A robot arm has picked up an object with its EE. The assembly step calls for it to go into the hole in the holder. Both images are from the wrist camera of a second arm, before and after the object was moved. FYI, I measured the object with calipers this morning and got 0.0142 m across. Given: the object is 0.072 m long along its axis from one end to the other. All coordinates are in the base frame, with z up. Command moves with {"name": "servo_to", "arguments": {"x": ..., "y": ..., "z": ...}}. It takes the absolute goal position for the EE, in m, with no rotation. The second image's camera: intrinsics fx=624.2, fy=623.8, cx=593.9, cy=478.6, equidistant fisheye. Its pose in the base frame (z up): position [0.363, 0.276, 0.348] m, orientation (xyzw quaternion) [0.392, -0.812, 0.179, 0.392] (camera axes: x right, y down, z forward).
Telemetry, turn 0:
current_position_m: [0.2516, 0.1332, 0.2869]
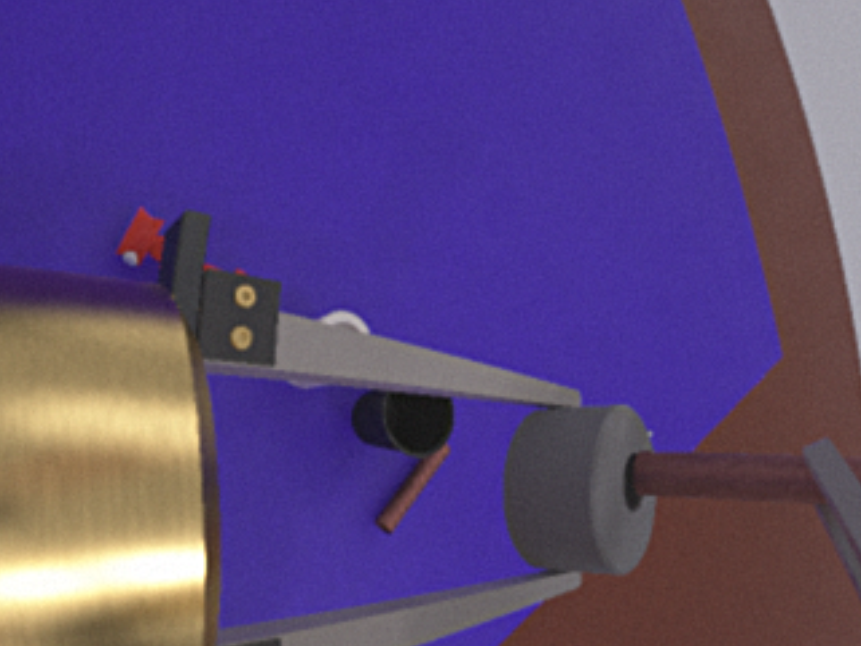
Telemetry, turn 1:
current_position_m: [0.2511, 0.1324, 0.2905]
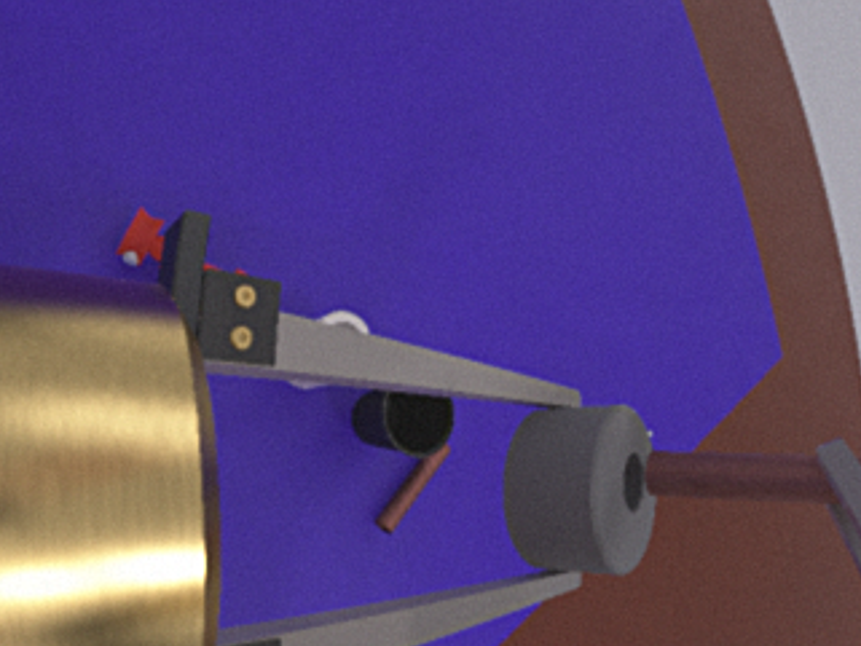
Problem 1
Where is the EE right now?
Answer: [0.2511, 0.1324, 0.2905]
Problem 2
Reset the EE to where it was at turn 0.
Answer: {"name": "servo_to", "arguments": {"x": 0.2516, "y": 0.1332, "z": 0.2869}}
